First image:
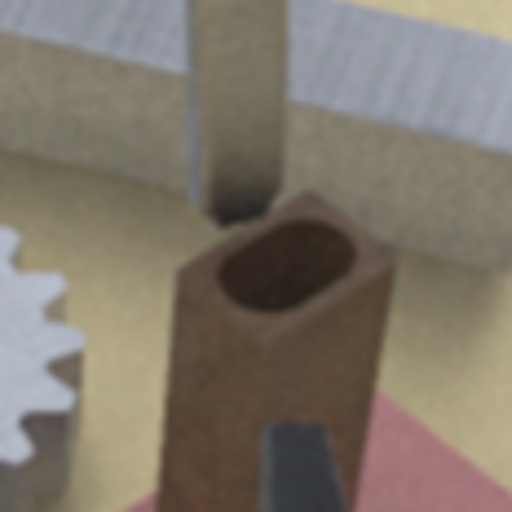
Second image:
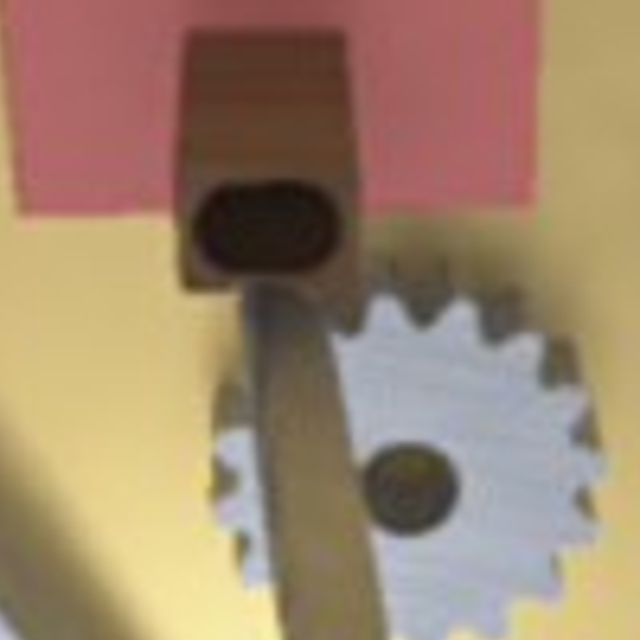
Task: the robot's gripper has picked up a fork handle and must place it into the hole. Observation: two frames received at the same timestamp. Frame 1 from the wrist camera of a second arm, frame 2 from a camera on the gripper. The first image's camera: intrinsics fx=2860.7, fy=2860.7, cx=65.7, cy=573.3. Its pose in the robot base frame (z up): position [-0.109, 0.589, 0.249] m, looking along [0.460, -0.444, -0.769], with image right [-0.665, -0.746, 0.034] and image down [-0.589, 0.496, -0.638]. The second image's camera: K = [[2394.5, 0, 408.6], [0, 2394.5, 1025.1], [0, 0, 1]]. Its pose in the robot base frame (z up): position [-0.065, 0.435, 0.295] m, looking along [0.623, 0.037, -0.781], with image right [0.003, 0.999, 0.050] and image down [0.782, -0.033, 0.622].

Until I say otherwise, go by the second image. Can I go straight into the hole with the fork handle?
Not yet. Tilt the fork handle's back end 4° left and 3° toward the camera, pivoting on its leading end. Roll it 21° counterclockwise, as seen from its back end. Shift the fork handle 6 mm toward the camera. Then guide it straight in.
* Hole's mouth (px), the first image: [287, 265]
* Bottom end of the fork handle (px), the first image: [238, 216]
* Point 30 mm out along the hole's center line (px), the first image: [318, 25]
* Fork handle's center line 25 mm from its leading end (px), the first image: [237, 15]
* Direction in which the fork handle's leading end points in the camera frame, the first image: [0.05, 0.64, 0.77]
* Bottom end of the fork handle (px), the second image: [279, 298]
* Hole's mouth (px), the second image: [268, 228]
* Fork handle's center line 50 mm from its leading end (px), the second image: [320, 549]
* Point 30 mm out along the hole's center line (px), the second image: [269, 346]
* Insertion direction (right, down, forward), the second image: [-0.05, -0.62, 0.78]
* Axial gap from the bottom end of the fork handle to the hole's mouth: 3 mm
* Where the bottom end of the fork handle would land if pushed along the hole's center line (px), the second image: [279, 288]
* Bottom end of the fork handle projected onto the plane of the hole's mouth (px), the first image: [236, 235]
